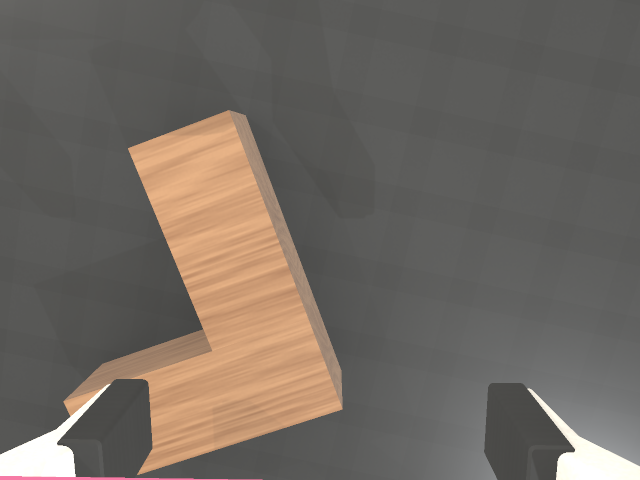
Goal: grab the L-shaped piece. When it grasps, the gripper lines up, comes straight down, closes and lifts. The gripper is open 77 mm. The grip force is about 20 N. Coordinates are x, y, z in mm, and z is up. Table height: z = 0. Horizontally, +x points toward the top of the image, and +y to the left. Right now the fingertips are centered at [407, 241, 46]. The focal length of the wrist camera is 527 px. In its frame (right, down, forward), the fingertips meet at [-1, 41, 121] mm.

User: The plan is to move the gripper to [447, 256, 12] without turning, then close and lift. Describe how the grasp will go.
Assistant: It's held firmly, and lifts cleanly.
